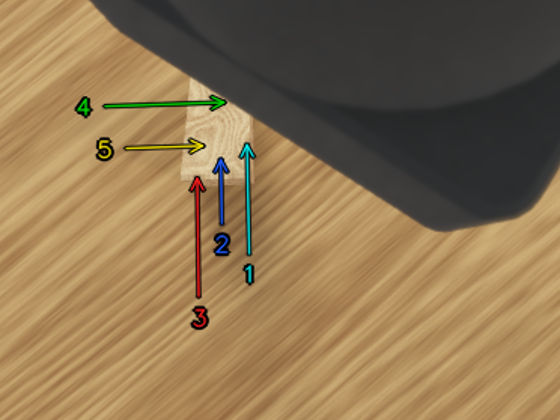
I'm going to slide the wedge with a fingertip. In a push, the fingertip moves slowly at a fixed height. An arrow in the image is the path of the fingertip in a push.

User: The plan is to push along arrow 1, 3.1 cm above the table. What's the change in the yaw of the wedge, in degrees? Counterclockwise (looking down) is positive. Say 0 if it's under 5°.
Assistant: 33
